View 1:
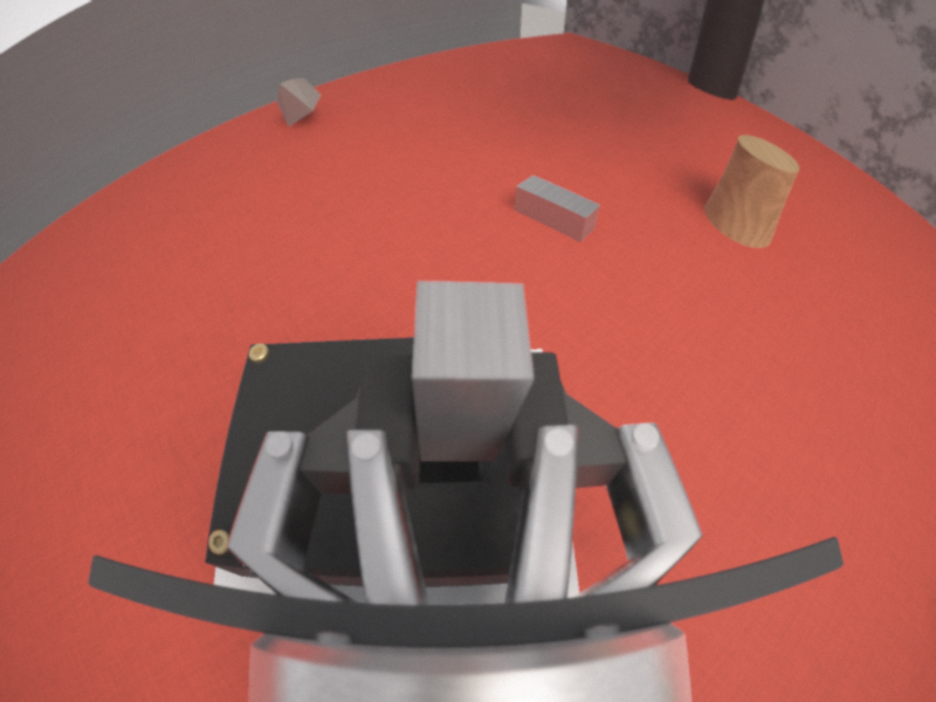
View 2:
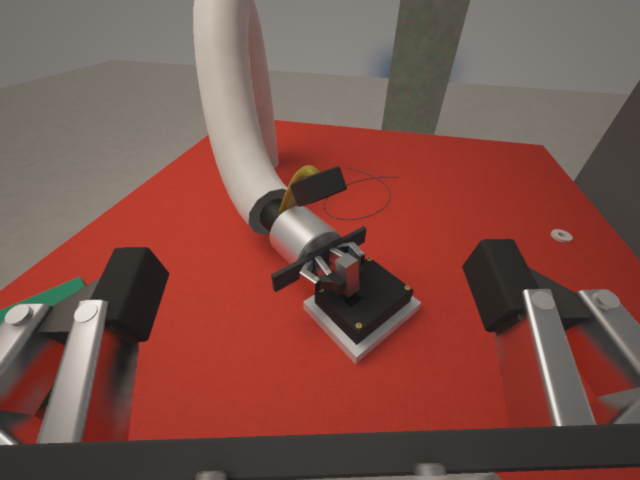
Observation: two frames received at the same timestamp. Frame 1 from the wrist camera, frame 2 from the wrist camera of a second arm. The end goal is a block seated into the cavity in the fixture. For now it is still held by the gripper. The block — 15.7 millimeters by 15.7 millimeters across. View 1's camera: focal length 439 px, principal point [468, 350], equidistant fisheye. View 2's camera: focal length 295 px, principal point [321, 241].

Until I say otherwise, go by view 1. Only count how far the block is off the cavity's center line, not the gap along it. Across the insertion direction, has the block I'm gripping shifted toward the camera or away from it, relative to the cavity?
It has shifted toward the camera.
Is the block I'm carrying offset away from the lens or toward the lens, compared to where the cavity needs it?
It's offset toward the lens.
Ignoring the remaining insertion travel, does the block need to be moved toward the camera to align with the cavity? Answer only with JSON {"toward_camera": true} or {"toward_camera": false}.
{"toward_camera": false}
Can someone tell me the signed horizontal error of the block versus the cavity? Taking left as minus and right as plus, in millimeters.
+3.0 mm
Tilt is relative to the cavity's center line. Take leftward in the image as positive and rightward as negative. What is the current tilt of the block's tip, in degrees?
3°
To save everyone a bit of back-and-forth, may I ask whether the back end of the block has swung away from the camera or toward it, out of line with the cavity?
Toward
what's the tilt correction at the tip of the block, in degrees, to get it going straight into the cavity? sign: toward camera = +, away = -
+8°
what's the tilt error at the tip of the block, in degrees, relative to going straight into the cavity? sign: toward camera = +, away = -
-8°
